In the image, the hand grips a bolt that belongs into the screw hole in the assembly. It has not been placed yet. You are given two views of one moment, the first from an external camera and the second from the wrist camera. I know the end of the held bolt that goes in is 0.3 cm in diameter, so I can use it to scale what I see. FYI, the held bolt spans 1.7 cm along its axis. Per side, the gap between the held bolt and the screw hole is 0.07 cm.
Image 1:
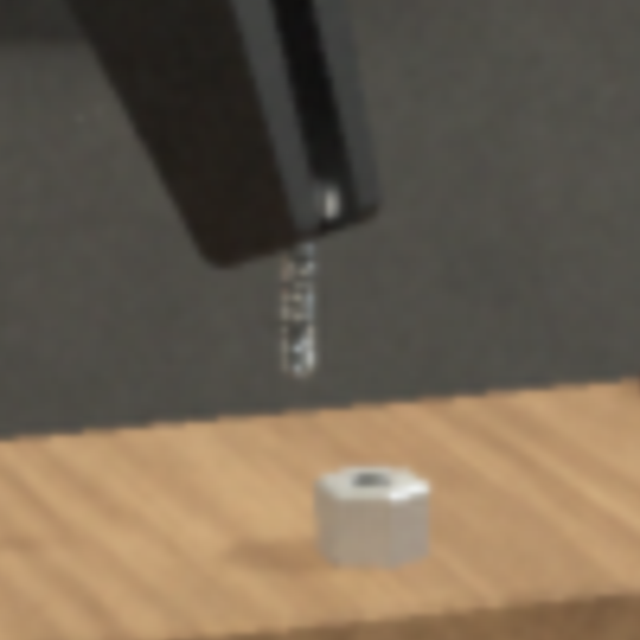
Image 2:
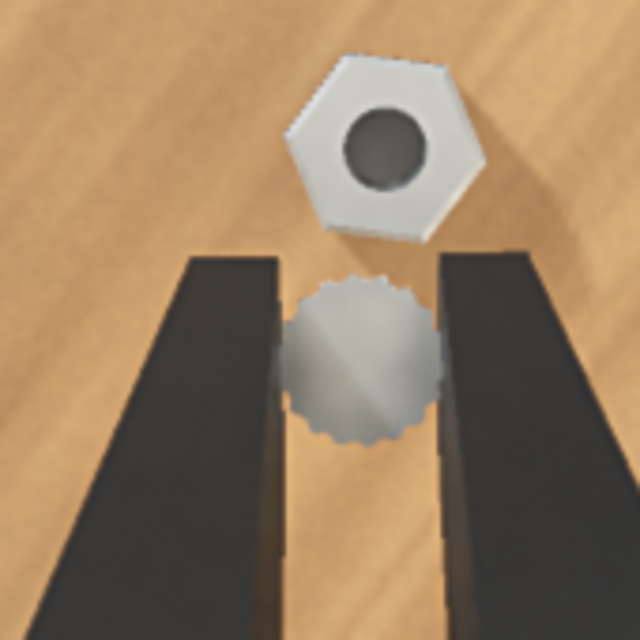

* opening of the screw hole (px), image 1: [370, 480]
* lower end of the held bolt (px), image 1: [297, 370]
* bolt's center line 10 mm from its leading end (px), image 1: [299, 265]
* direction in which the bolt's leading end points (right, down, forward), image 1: [0.00, 0.99, 0.11]
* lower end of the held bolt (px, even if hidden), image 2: [360, 336]
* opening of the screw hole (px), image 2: [385, 149]
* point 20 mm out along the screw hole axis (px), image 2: [390, 168]
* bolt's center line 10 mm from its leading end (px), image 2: [360, 350]
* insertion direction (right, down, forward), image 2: [0.00, -0.17, 0.98]
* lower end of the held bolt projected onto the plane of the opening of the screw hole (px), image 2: [359, 317]
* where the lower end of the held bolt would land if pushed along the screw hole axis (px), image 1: [300, 462]

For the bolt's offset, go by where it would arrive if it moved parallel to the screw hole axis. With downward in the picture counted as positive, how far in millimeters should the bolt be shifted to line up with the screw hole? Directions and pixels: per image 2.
-8.7 mm

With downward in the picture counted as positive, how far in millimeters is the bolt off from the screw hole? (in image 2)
+8.7 mm

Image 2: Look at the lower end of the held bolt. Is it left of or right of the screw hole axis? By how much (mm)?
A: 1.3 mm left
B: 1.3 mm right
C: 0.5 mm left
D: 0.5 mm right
A

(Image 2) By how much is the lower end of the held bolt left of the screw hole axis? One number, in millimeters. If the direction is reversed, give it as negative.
1.3

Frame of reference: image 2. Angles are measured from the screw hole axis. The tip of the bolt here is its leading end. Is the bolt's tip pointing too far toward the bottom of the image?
Yes

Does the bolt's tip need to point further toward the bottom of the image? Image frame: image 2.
No
